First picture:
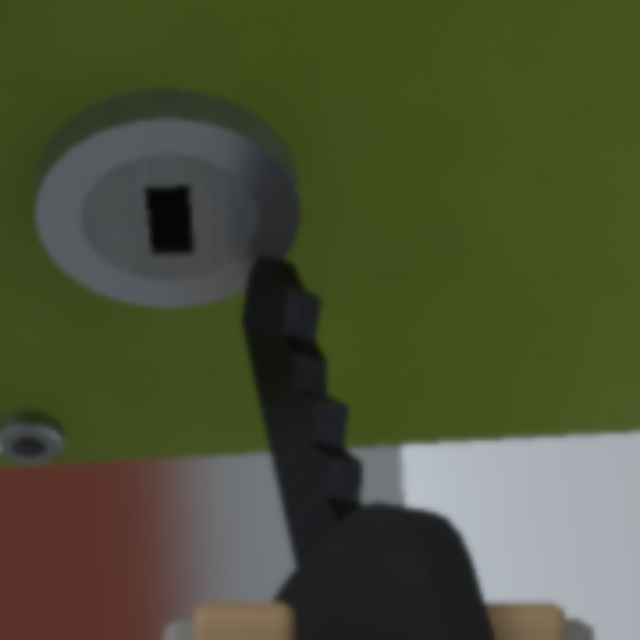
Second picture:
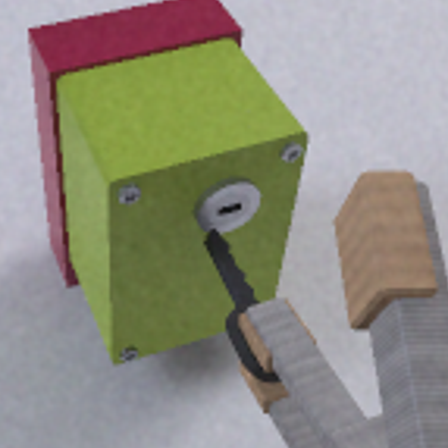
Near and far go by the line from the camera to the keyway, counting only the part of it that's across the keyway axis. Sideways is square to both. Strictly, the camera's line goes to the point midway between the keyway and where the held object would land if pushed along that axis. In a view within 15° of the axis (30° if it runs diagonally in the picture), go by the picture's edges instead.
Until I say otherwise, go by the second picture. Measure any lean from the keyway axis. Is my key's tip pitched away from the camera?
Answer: No.
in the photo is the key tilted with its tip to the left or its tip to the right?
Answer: right
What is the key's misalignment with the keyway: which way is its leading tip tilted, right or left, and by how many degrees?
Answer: Right, 3 degrees
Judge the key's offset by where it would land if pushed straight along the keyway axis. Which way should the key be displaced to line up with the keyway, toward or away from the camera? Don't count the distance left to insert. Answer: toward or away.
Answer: toward
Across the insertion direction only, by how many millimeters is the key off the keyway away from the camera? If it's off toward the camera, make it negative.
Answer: +4.5 mm
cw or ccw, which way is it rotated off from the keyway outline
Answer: cw
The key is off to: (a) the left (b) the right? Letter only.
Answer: a
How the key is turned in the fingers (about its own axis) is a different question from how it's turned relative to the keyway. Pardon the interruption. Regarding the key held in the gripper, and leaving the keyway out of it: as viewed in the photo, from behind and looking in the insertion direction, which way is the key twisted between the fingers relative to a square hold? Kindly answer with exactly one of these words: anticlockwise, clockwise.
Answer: clockwise
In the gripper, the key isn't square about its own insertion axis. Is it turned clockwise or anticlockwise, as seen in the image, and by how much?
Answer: clockwise, 31°
